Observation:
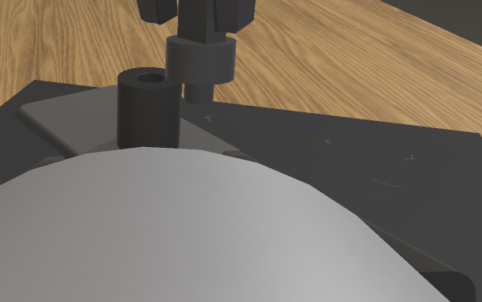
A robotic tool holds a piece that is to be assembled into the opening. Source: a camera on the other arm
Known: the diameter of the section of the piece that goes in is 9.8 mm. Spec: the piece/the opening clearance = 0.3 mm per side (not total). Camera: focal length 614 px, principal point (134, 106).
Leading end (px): (198, 100)
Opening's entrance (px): (150, 77)
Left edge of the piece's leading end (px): (184, 100)
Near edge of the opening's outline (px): (149, 82)
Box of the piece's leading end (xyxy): [184, 96, 212, 104]
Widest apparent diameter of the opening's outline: 28 px
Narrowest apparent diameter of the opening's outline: 9 px
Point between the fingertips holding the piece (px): (195, 23)
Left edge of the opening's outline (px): (136, 76)
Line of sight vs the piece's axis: 74°
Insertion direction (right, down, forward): [-0.02, 0.92, 0.38]
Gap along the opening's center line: 2.1 mm
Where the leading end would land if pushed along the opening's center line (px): (198, 106)
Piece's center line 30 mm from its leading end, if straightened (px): (204, 10)
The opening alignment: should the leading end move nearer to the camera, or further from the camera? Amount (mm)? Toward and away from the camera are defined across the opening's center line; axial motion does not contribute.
Further, 26.1 mm
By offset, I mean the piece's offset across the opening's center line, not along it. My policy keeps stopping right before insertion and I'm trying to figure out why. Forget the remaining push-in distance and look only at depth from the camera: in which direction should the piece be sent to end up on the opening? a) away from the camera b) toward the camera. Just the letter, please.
a
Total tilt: 6°
